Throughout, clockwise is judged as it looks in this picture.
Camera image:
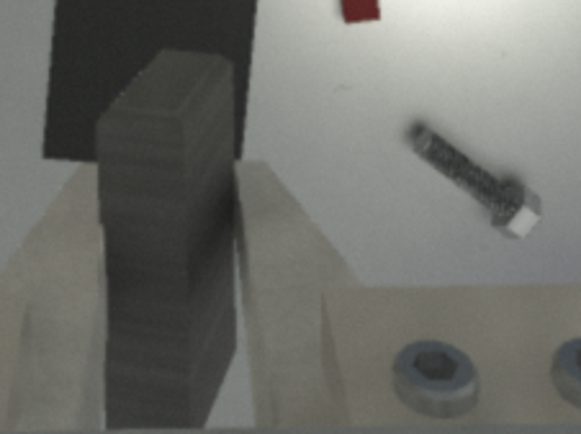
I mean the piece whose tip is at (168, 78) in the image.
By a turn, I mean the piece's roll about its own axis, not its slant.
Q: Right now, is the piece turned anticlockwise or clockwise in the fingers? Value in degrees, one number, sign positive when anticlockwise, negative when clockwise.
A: -18
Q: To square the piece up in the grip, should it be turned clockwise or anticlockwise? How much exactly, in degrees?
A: anticlockwise, 18°
